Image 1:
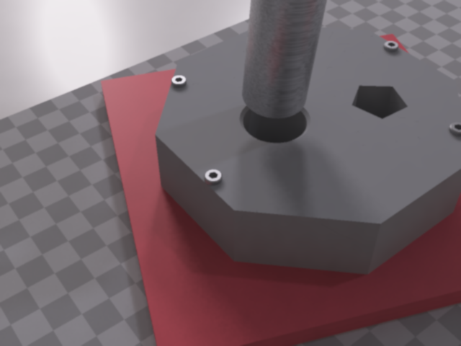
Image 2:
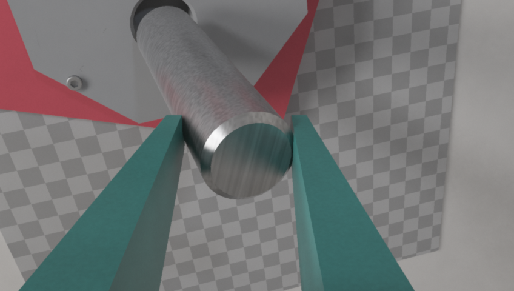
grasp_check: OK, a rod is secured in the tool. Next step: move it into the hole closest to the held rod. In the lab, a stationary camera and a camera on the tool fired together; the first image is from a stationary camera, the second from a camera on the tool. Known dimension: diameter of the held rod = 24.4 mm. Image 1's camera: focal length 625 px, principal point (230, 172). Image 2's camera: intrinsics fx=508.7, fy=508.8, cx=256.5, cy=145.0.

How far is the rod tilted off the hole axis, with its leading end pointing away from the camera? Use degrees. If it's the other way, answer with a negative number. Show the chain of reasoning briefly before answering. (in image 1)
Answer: If it were straight, the rod would be seen about 52° from end-on
It's seen about 46° from end-on
Its back end leans 52 - 46 = 6° toward the camera, so its leading end points away from the camera
So: 6
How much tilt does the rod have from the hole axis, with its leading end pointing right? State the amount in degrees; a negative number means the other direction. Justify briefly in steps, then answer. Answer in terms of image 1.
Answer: Leading end at (273, 98)
30 mm back along its center line: (283, 36)
If it were straight, that would be at (277, 30)
The difference has a component of 5.8 px right
At about 2.91 px/mm, that's 5.8 / 2.91 = 2.0 mm
Its back end leans asin(2.0 / 30) = 4° that way, so its leading end points left
So: -4
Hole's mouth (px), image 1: (275, 119)
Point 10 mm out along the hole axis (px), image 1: (276, 99)
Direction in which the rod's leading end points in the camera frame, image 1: [-0.05, 0.62, 0.78]
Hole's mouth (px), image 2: (164, 24)
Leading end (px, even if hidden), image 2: (166, 35)
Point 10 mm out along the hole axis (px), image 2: (165, 31)
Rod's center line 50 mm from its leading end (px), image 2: (197, 80)
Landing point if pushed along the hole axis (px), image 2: (164, 27)
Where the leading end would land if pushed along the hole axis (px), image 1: (272, 120)
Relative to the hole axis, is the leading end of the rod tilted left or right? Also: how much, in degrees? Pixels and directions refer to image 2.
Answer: Left, 7 degrees
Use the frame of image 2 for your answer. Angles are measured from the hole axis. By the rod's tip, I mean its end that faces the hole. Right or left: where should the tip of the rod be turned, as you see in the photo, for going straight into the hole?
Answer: right
